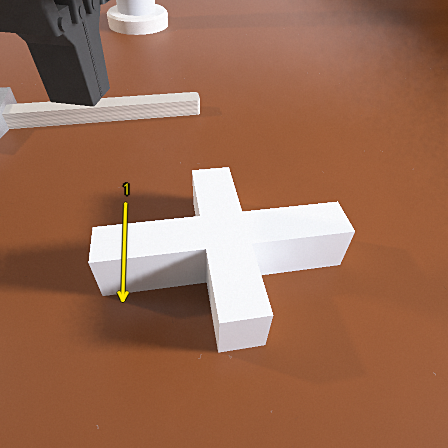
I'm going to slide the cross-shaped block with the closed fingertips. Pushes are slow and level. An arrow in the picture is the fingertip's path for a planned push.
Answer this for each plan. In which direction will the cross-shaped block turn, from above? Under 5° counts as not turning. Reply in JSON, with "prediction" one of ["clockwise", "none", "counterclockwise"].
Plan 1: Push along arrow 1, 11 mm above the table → {"prediction": "counterclockwise"}
